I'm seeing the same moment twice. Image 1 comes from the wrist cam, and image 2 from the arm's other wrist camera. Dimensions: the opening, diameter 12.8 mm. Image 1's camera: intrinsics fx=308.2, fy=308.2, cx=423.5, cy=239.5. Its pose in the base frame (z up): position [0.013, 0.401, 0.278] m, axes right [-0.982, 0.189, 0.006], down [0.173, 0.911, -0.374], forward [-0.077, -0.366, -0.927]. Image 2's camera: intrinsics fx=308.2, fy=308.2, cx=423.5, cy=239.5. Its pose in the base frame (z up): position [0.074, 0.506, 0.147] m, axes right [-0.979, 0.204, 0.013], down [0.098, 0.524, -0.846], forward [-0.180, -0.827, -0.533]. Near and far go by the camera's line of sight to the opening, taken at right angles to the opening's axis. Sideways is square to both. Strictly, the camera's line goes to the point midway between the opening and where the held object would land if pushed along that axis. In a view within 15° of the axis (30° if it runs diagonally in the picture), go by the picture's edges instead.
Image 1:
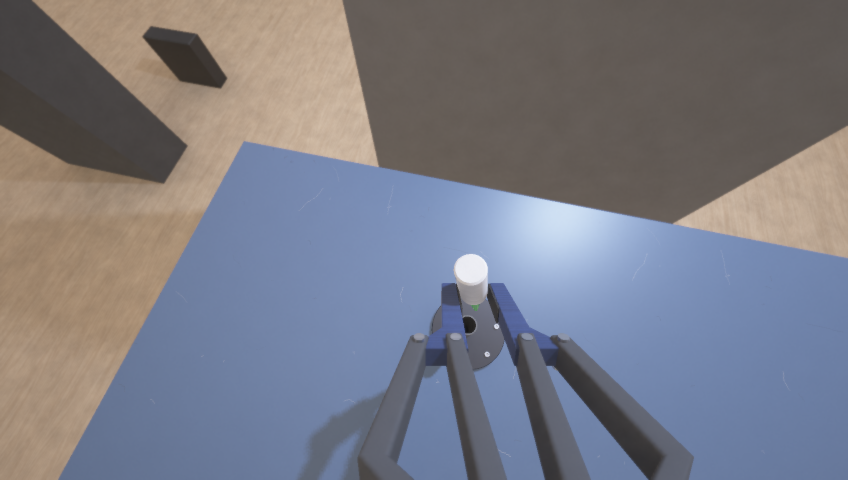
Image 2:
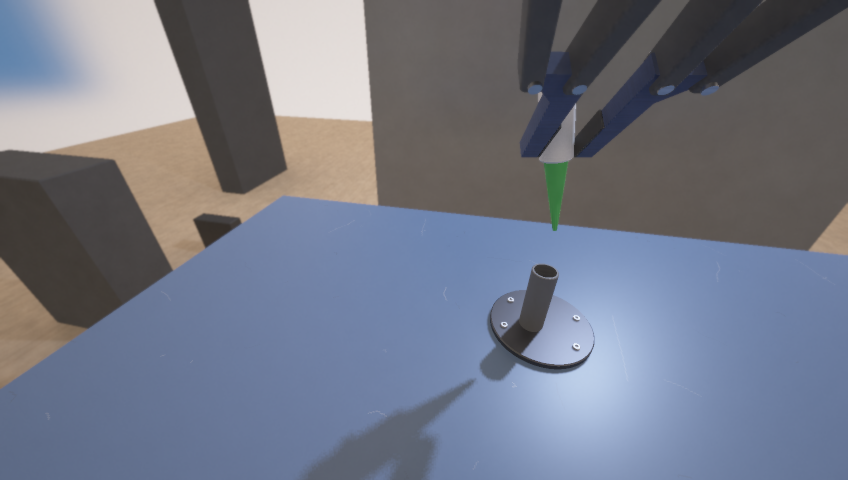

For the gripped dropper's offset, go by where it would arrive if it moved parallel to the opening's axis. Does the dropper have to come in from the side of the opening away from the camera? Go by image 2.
Yes

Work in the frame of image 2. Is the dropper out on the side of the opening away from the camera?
Yes

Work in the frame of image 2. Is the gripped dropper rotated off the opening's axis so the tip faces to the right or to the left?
Right

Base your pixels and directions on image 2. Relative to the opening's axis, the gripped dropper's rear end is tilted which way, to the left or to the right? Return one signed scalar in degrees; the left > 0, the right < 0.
12
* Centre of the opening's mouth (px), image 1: [467, 324]
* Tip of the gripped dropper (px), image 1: [475, 309]
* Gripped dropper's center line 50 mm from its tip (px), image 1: [472, 286]
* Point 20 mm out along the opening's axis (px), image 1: [471, 321]
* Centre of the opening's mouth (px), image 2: [545, 270]
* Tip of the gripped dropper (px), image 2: [554, 230]
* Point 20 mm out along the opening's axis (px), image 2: [553, 242]
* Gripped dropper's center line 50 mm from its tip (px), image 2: [556, 140]
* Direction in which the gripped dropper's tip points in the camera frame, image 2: [0.18, 0.88, 0.45]
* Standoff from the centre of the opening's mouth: 23 mm
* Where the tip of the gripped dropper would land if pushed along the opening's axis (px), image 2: [545, 262]
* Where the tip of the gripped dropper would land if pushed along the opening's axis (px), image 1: [470, 314]
